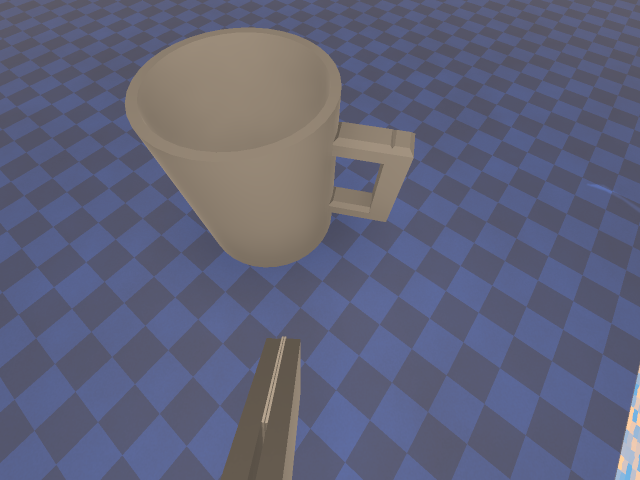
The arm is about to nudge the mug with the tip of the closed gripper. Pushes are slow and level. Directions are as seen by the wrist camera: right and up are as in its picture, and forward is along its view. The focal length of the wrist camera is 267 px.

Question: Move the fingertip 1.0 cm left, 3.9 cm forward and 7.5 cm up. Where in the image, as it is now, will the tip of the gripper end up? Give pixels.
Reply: (275, 178)

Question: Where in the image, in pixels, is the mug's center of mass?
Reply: (274, 175)

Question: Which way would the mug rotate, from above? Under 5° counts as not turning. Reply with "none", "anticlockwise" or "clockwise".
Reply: none
